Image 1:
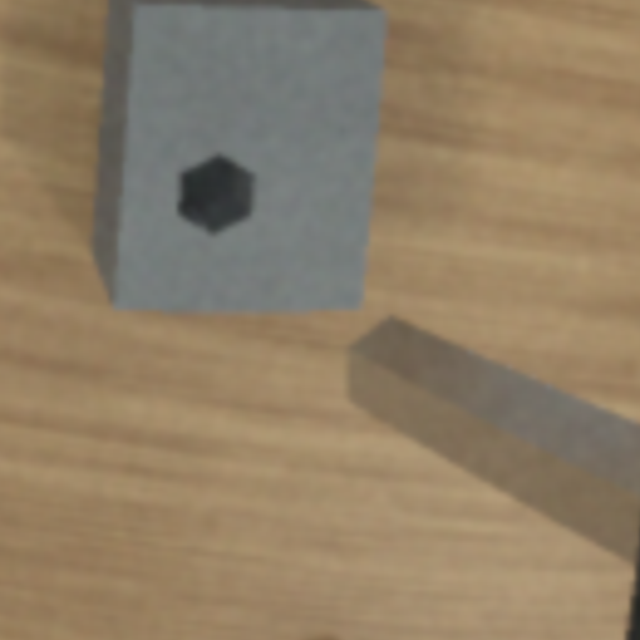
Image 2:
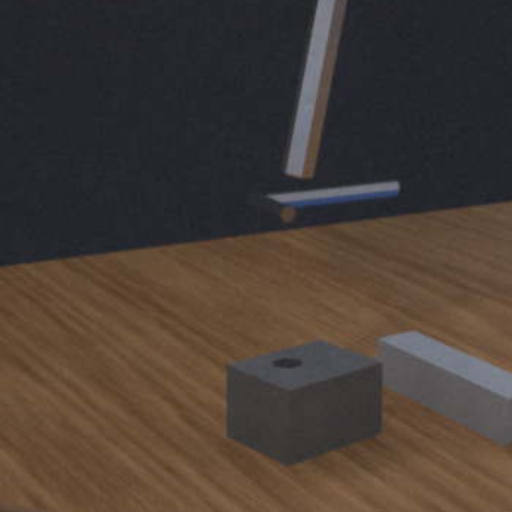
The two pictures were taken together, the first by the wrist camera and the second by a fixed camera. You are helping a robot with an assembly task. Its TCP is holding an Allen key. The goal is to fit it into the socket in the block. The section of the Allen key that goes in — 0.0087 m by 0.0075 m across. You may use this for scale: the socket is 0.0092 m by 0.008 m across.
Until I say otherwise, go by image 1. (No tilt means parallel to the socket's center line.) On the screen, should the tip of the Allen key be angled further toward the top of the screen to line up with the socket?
Yes

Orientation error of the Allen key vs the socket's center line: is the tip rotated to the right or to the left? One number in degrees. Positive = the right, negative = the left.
-8

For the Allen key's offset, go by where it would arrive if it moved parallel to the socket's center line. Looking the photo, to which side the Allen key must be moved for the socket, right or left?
Left

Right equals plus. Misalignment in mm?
3.6 mm

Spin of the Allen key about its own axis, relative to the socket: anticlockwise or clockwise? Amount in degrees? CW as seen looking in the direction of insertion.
Anticlockwise, 4°
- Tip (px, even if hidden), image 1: (389, 366)
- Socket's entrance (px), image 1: (216, 194)
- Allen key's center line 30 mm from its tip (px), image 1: (581, 463)
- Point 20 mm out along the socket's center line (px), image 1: (254, 247)
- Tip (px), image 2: (297, 174)
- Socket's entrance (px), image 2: (287, 363)
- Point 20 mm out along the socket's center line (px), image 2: (287, 294)
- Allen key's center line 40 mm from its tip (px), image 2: (325, 27)
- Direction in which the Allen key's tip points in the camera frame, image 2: [-0.21, 0.96, 0.20]
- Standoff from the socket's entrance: 54.0 mm
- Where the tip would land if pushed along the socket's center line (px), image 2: (295, 366)
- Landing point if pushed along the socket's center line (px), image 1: (249, 194)

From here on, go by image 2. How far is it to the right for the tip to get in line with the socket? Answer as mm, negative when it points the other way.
-2.3
